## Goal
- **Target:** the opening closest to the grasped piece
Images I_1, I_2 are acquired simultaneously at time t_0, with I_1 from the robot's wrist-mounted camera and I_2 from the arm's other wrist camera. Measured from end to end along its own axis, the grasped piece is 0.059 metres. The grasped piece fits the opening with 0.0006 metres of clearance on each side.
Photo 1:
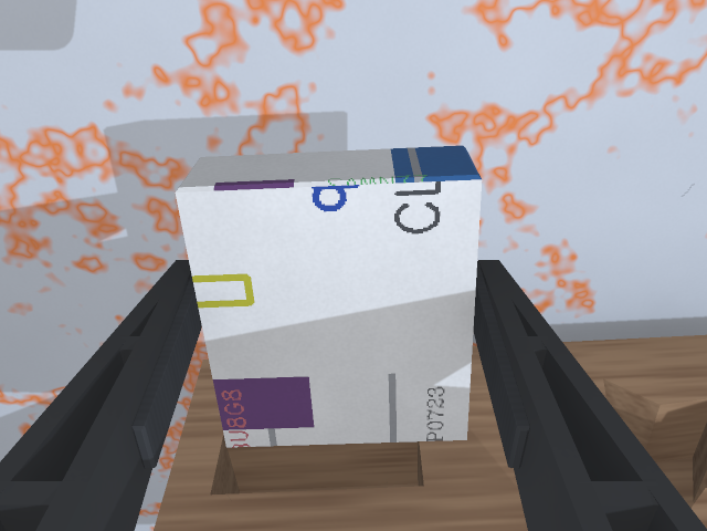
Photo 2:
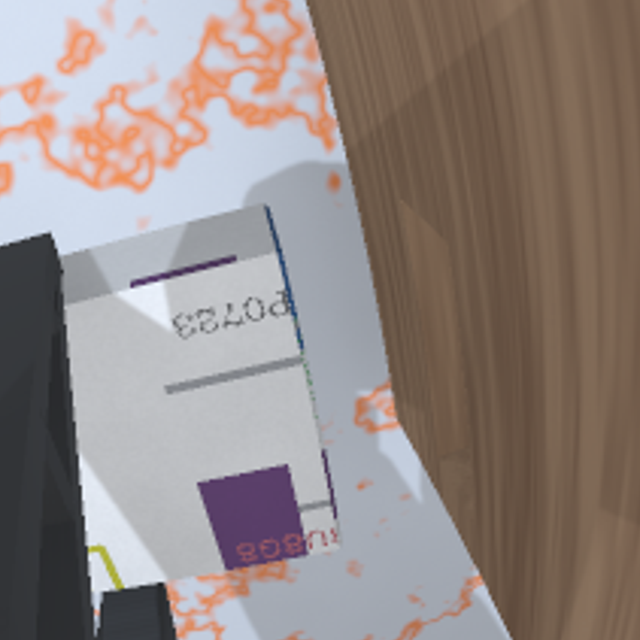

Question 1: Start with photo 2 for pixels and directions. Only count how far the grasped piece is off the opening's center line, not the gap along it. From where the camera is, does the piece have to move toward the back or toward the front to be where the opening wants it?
back
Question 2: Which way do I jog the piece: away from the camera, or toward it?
away
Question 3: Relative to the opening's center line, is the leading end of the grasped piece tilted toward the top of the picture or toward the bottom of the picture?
down
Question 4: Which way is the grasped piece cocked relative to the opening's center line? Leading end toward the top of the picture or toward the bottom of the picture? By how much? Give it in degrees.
down, 5°
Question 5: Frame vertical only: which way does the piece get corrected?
Toward the bottom
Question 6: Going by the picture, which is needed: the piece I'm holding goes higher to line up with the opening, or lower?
lower
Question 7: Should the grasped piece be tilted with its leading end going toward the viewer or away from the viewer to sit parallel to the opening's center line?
away
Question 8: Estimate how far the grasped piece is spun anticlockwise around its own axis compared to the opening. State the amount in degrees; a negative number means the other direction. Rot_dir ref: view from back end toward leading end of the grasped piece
0
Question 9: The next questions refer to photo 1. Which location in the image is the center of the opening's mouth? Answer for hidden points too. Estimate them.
[318, 459]
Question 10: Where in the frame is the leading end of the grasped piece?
[346, 417]
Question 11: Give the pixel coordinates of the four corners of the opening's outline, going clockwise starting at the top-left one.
[223, 434], [417, 426], [424, 486], [210, 494]
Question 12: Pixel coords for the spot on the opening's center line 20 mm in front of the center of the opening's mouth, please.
[309, 404]
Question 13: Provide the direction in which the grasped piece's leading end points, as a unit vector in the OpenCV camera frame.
[0.05, 0.88, 0.48]
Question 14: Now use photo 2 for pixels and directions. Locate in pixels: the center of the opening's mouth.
[443, 368]
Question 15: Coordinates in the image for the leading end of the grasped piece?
[311, 385]
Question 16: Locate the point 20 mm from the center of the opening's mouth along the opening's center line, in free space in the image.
[326, 404]
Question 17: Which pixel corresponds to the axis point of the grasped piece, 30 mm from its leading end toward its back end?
[112, 428]
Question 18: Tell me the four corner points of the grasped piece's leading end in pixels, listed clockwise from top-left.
[269, 207], [282, 253], [329, 477], [342, 542]
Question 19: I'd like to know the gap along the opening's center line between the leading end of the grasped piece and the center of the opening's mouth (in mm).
22 mm
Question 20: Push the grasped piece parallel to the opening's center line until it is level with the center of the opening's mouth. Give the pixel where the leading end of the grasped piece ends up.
[454, 340]
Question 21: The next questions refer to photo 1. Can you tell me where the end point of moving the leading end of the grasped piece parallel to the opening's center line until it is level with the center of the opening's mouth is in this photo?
[353, 479]
